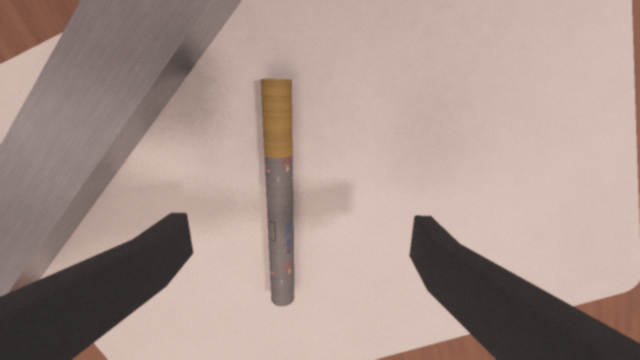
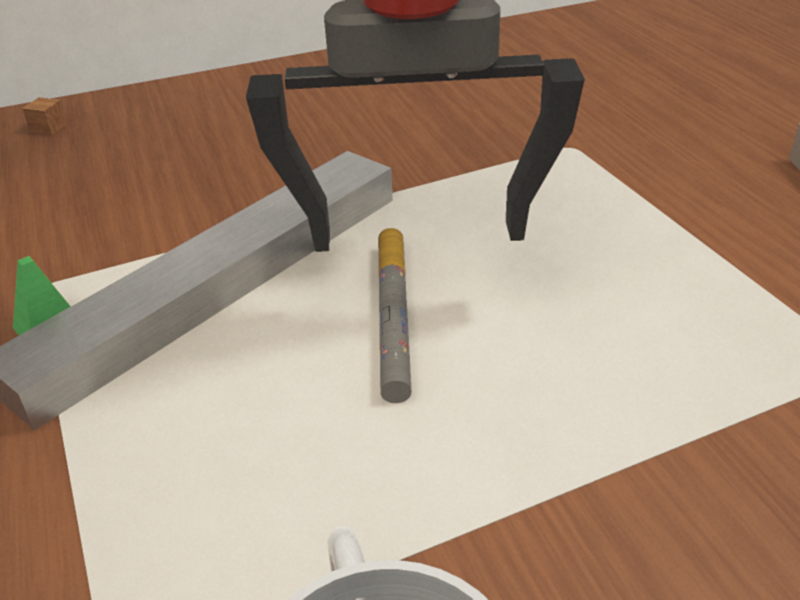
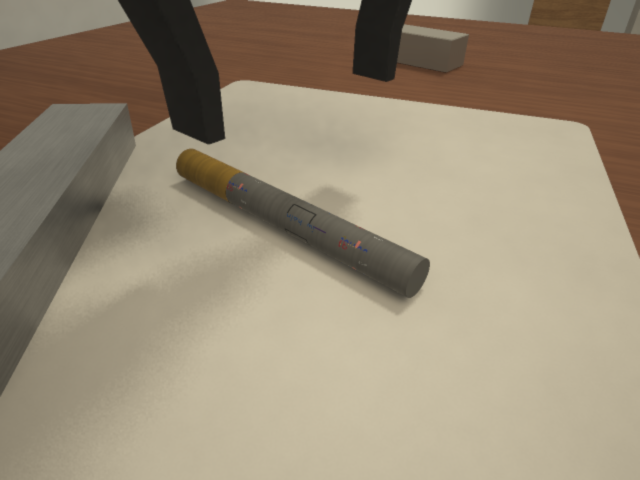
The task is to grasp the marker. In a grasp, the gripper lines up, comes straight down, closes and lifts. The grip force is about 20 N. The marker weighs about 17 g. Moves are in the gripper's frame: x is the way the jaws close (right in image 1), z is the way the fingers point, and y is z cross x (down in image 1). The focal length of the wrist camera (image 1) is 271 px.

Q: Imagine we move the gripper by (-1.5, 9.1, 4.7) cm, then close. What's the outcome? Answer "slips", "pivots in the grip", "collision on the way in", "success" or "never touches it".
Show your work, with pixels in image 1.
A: Open fingertips: (219, 313) and (356, 315)
Their height above the table: 0.6 cm
Way in: clear.
Between the pads: nothing. They close 0.6 cm to the side of it.
Answer: never touches it

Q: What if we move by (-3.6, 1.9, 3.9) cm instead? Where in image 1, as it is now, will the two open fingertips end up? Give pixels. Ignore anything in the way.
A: (166, 229) and (327, 231)

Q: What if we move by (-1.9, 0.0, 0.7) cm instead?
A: (156, 226) and (365, 228)

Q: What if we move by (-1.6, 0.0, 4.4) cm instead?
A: (199, 196) and (362, 198)

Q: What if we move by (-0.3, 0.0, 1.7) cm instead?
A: (200, 216) and (394, 219)

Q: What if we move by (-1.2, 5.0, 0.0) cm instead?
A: (181, 321) and (376, 324)

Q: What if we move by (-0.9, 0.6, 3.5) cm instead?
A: (204, 213) and (374, 214)

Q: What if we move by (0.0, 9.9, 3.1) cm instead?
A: (234, 343) and (380, 346)
